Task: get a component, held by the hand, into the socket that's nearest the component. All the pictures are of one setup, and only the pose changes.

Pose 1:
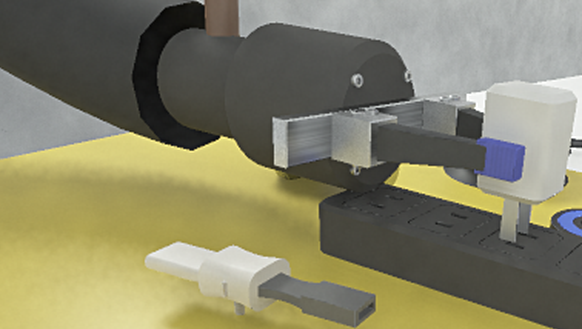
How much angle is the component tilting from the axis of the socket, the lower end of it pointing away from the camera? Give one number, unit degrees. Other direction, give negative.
-3
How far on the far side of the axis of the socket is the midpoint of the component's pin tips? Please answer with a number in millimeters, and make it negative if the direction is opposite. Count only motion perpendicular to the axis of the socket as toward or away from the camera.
+1.4
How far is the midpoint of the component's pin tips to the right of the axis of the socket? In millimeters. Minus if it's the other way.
-3.4
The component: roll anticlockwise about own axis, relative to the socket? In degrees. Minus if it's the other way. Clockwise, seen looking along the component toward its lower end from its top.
+1
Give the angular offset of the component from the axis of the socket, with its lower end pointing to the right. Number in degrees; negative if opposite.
-1
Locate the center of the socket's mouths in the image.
x=522, y=240
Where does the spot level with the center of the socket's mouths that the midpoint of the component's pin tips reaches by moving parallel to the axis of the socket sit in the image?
x=513, y=237

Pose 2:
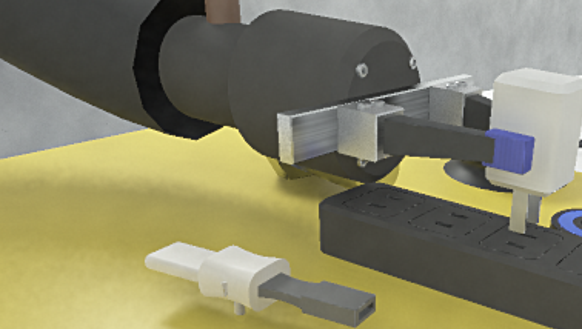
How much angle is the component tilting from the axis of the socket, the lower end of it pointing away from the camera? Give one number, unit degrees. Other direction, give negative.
0
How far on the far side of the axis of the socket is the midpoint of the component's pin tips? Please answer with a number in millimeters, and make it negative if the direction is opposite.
0.0
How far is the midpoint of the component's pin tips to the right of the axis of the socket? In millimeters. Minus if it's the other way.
0.0
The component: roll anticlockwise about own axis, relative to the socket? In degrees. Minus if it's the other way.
0
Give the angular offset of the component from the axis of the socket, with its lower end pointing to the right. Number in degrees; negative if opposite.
0
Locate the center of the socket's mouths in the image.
x=522, y=240
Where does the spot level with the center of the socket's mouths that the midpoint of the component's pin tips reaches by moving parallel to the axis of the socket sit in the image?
x=522, y=240

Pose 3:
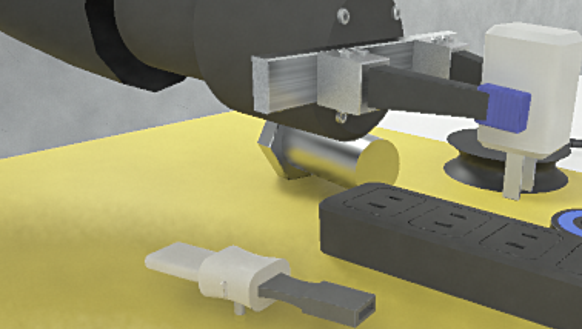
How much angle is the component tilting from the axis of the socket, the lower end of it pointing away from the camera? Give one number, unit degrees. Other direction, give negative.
0
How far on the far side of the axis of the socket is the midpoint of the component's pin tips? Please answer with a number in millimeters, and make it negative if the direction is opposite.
-8.3
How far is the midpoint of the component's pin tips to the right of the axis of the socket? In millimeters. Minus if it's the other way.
-3.8
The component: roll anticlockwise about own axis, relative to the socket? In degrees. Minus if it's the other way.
+3
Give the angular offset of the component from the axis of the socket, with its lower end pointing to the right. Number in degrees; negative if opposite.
0
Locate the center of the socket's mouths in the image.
x=522, y=240
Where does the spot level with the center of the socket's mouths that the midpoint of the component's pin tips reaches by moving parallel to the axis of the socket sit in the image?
x=511, y=247

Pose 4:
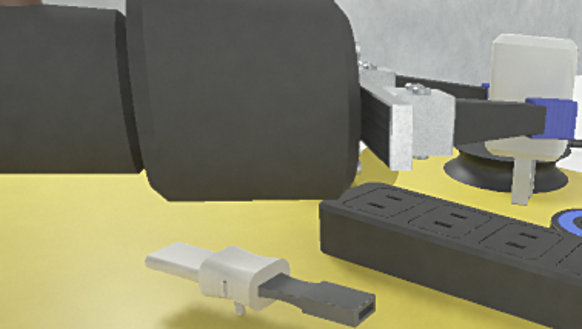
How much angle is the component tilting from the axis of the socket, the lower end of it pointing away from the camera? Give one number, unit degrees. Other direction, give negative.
-5
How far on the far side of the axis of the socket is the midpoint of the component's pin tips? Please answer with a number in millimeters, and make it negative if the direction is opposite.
-5.3
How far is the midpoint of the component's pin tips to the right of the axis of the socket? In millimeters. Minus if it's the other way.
-2.1
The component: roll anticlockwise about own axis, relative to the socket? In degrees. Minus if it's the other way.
+17
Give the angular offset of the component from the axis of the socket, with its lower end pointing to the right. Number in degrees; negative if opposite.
+1
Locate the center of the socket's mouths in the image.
x=522, y=240
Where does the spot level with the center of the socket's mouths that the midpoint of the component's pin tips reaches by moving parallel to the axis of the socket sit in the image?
x=516, y=244

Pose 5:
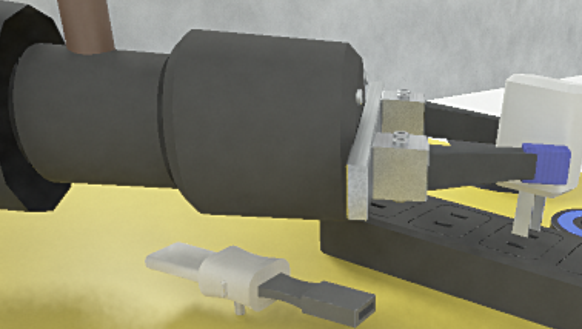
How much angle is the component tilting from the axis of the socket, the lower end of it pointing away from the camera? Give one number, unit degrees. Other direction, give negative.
-6
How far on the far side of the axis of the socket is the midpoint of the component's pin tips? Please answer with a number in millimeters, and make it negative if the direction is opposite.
-2.8
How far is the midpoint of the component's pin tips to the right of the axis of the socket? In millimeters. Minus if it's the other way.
+1.2
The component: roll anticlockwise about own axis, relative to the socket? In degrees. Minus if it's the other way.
+2
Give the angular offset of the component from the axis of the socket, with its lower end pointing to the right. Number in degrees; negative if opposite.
-3
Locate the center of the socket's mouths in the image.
x=522, y=240
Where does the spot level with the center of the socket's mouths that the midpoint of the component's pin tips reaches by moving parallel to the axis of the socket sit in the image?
x=524, y=243

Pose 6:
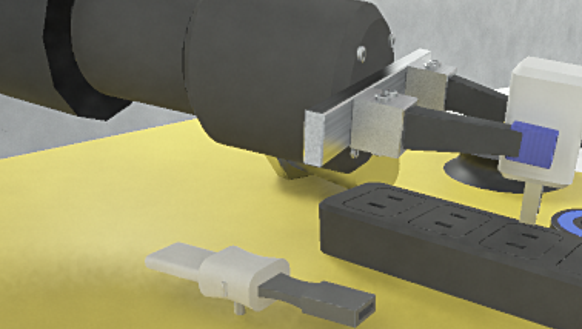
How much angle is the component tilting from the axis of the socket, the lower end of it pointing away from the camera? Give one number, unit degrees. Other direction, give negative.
+2
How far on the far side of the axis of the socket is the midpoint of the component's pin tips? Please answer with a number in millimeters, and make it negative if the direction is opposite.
+1.5
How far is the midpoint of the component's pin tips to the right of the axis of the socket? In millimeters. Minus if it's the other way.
+1.6
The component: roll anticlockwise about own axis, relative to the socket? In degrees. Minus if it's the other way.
+17
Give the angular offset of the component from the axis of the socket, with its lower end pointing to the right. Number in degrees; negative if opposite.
-3
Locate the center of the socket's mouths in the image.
x=522, y=240
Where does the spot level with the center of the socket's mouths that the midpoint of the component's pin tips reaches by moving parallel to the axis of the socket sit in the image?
x=526, y=239

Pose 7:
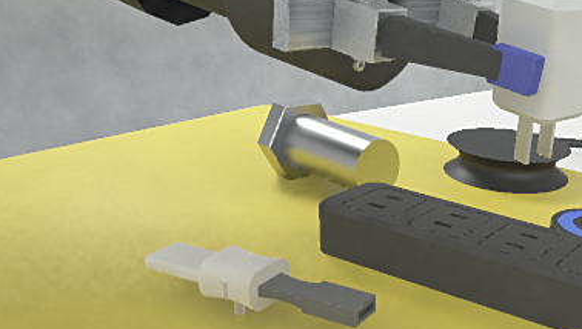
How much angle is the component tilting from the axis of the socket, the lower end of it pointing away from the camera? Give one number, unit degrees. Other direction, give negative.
+5
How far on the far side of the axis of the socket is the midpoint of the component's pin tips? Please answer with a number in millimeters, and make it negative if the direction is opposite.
+2.4
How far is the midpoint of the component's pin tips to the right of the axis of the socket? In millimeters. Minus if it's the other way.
0.0
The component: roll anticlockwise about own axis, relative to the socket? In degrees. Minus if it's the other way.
-18
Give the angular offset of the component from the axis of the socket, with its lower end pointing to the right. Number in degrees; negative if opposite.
-1
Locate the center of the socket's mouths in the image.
x=522, y=240
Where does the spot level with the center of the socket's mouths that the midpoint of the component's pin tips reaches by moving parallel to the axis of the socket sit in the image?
x=522, y=237
